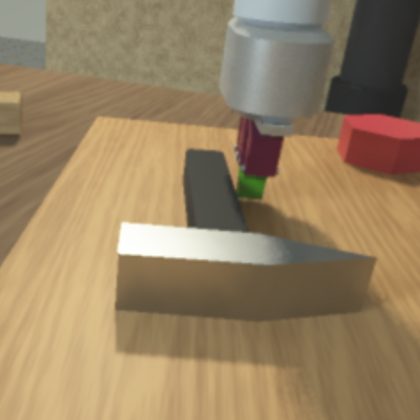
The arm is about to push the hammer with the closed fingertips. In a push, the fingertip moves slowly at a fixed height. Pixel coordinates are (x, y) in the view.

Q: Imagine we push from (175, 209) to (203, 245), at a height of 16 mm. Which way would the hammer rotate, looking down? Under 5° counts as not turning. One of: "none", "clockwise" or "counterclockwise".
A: clockwise
